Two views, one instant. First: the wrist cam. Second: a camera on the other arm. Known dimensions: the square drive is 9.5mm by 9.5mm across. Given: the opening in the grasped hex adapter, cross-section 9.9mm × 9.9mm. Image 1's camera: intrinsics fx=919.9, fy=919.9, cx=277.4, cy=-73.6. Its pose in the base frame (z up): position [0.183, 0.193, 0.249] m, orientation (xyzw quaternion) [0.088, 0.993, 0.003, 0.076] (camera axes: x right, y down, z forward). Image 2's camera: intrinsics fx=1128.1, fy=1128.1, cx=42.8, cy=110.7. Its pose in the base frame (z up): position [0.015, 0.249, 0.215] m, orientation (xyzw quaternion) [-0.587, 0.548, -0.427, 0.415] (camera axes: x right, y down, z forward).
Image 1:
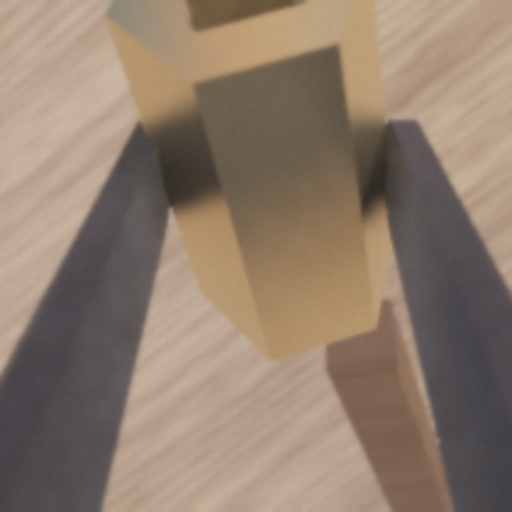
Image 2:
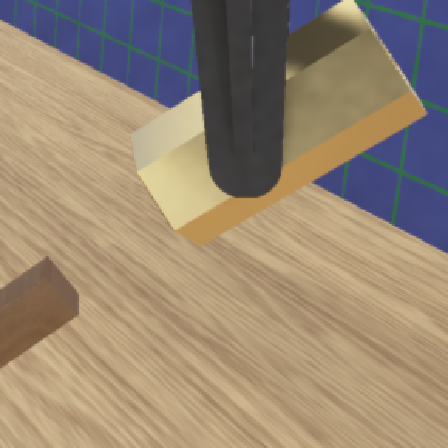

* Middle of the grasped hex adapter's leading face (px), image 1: x=299, y=264
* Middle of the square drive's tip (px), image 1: x=359, y=335
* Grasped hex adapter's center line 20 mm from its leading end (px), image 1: x=277, y=157
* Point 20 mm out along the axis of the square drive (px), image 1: x=330, y=261
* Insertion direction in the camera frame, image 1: [0.23, 0.73, 0.64]
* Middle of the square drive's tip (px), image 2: x=62, y=285
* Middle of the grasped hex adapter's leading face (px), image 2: x=164, y=190
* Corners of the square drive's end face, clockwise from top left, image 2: x=46, y=255, x=78, y=292, x=78, y=316, x=45, y=277
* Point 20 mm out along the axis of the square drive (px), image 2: x=152, y=222
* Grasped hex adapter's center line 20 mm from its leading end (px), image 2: x=261, y=132
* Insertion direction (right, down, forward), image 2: [-0.79, 0.58, 0.20]
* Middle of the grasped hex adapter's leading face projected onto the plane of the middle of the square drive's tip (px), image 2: x=53, y=268
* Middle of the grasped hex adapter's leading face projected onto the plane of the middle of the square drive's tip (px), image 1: x=340, y=357
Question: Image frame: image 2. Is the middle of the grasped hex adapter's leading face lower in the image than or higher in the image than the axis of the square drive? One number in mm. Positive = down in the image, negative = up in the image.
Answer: -3.4
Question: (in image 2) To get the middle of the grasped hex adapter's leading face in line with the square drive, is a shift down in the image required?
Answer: Yes
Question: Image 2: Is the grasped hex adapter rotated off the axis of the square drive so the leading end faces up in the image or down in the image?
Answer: Up
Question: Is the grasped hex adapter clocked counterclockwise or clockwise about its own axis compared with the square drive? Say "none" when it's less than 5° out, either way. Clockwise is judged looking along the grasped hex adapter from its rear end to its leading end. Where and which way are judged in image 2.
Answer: Counterclockwise
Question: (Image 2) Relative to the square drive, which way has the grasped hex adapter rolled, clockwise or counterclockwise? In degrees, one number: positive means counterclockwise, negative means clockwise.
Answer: 14
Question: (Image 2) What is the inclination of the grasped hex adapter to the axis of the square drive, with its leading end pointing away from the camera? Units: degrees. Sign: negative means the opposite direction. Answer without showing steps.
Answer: 5
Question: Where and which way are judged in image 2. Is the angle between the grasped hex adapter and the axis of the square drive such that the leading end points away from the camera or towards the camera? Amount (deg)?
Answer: 5° away
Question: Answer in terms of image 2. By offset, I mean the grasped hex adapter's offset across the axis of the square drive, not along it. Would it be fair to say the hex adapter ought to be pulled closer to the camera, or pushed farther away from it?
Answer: pulled
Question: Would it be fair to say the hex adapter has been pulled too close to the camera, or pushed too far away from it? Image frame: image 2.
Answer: pushed
